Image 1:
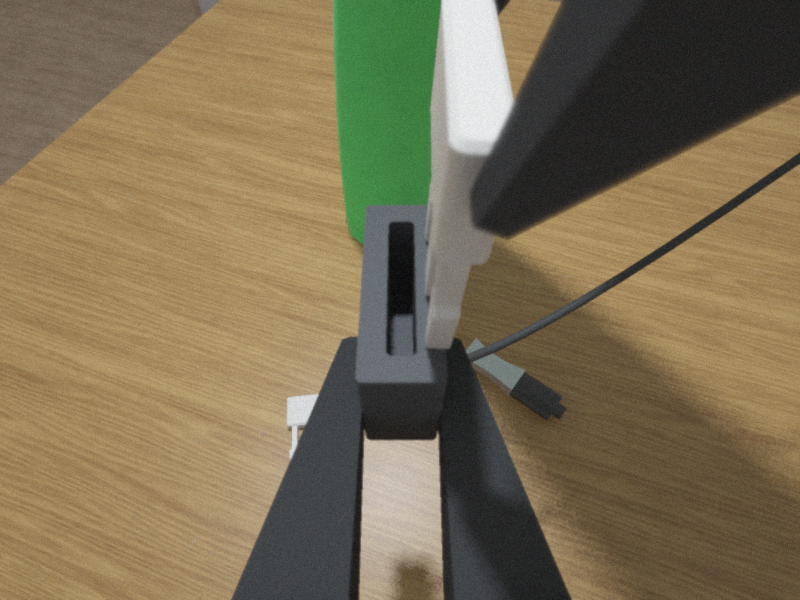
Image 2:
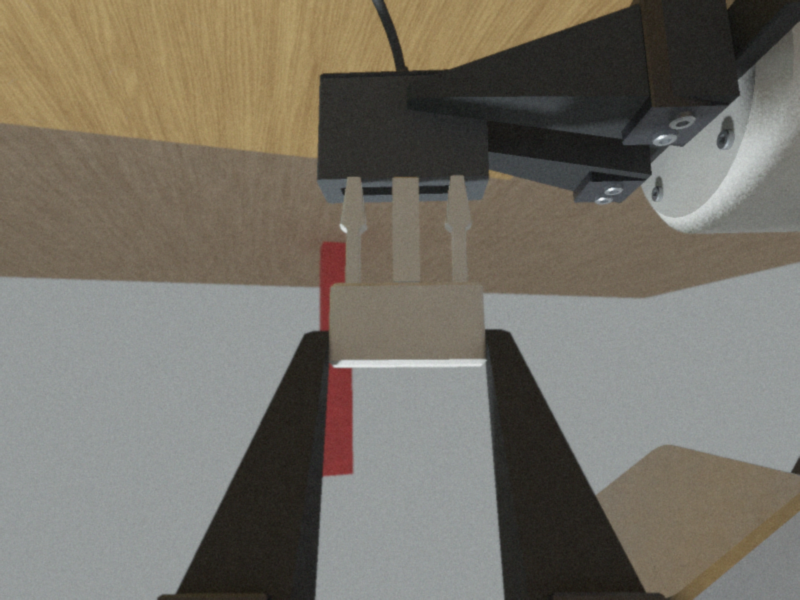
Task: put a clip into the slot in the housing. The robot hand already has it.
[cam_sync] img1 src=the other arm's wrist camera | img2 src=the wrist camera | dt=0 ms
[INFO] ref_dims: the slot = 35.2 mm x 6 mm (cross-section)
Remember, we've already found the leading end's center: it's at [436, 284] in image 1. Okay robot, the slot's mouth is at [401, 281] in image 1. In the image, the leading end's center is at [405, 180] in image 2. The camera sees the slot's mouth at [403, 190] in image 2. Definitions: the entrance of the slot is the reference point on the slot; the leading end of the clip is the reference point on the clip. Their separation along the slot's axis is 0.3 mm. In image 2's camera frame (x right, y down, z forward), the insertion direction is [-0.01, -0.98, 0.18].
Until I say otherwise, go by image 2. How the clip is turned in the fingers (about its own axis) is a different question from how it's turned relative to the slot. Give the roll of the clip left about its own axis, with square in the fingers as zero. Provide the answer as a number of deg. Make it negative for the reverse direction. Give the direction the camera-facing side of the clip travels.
0
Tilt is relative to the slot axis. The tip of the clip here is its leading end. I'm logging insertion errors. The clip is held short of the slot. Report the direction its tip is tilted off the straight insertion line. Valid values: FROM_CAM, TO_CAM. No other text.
FROM_CAM
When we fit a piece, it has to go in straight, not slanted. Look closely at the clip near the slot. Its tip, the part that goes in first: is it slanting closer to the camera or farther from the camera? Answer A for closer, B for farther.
B
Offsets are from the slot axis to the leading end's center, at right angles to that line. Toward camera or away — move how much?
7 mm away from the camera.
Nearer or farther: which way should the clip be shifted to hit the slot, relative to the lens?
Farther
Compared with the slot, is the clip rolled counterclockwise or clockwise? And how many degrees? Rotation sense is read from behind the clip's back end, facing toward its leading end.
clockwise, 1°
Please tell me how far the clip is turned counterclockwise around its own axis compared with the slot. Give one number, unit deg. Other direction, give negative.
-1
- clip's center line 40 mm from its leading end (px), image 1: [465, 115]
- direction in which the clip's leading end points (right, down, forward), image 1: [-0.04, 0.58, 0.81]
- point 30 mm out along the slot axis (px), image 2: [404, 294]
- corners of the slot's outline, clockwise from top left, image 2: [339, 187], [467, 184], [465, 193], [343, 195]
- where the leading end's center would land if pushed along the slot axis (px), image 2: [405, 179]
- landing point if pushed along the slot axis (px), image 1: [436, 284]
